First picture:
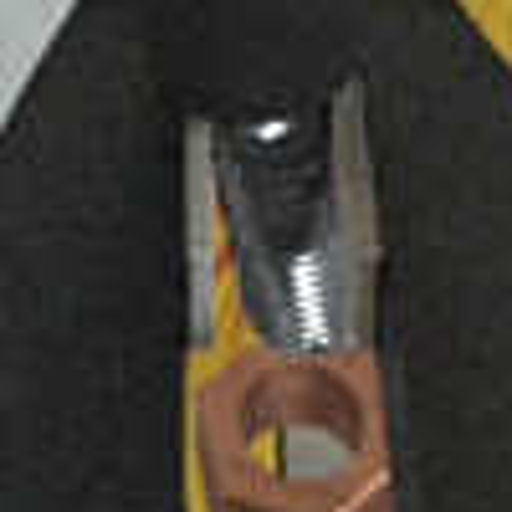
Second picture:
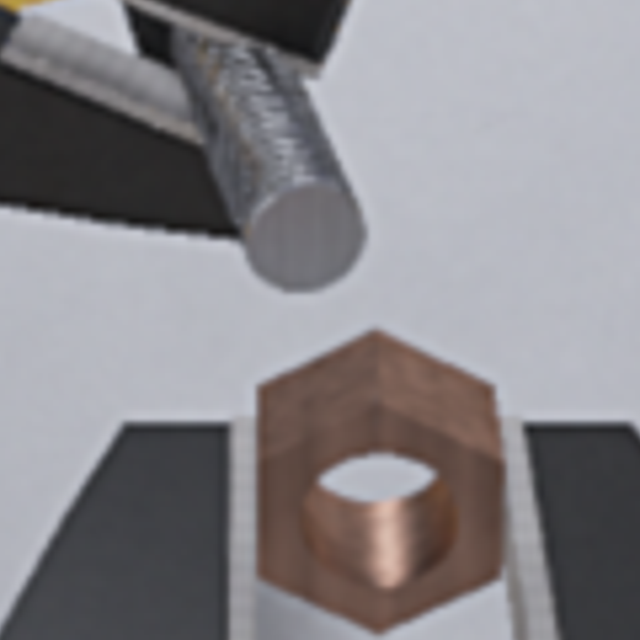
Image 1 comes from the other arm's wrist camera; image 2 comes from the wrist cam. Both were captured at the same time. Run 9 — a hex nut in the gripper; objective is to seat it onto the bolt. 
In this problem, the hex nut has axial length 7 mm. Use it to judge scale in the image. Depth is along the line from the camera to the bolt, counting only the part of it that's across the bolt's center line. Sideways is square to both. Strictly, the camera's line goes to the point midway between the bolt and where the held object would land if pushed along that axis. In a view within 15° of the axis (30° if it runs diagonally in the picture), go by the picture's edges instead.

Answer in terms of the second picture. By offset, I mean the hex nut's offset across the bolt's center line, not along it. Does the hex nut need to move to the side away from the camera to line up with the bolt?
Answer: No

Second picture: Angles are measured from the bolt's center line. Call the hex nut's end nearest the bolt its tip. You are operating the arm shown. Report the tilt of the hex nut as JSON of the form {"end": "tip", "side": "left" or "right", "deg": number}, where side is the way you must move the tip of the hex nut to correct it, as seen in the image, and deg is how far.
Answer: {"end": "tip", "side": "left", "deg": 12}

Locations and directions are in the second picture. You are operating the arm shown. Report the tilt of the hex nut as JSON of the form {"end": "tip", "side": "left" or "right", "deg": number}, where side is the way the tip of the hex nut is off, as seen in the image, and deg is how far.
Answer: {"end": "tip", "side": "right", "deg": 12}

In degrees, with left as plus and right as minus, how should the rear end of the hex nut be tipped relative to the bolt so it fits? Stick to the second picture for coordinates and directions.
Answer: -12°
